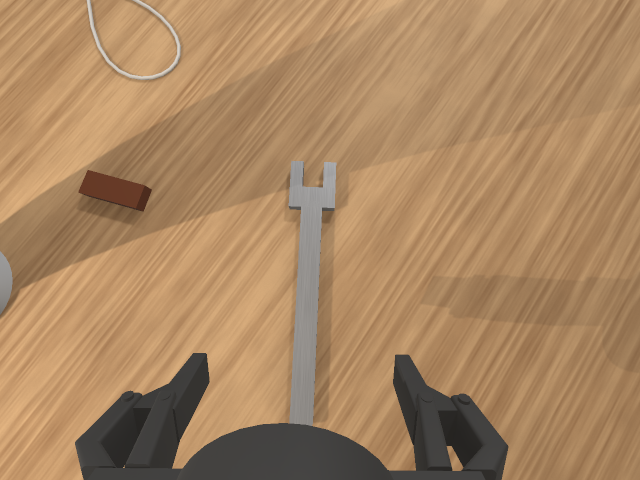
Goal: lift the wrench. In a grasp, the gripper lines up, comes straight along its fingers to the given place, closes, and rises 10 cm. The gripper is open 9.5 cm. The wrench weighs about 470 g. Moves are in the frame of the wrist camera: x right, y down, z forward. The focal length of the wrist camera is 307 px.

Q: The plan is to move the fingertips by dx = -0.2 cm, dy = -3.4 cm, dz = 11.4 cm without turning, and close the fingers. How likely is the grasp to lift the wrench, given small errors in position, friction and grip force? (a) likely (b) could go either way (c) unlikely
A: b

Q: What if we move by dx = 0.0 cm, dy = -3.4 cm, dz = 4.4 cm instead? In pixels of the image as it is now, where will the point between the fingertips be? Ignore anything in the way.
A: (305, 287)

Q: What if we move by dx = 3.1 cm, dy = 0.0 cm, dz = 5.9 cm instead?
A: (350, 333)
